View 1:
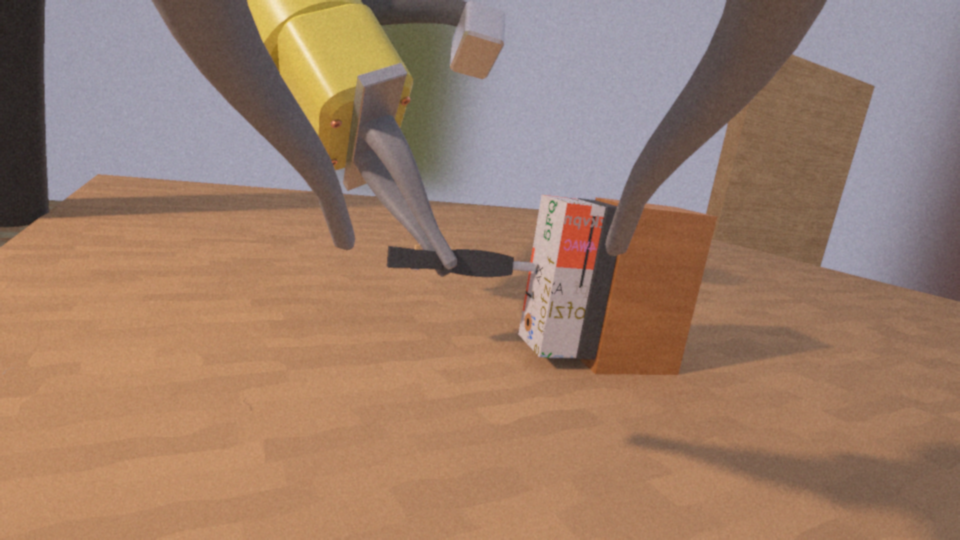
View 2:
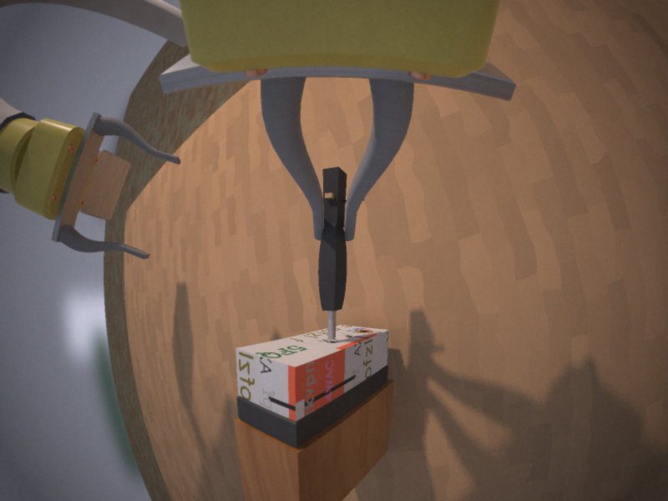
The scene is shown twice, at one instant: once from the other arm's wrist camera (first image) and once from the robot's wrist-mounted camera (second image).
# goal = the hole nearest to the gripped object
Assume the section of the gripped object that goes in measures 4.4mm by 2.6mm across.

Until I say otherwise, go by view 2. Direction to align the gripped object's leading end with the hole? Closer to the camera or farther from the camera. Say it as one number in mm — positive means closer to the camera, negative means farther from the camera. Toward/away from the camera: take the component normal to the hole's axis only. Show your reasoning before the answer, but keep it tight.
View 2: tip at (331, 338), hole at (334, 341)
View 1: tip at (534, 267), hole at (536, 269)
Let g be the gap along the axis, d the offset away from view 2's camera, and s the offset to the right in view 2
s ≈ -1.0 mm
In view 2 it looks 1.4 mm out along the axis: 0.97 g + 0.23 d = 1.4
In view 1 it looks -1.0 mm across the axis (down is positive): 0.94 d + 0.33 s = -1.0
Solving: g = 1.6 mm, d = -0.7 mm
Answer: -0.7
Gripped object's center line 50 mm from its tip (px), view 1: (435, 260)
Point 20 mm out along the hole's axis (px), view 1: (498, 266)
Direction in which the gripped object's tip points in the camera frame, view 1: [0.95, 0.06, 0.30]
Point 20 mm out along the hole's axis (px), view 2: (335, 295)
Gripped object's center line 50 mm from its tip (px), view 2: (334, 219)
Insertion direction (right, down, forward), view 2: [-0.02, 1.00, -0.09]
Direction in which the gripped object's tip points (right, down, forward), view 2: [-0.02, 1.00, -0.09]
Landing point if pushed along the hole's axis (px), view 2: (331, 342)
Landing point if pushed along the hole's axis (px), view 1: (537, 267)
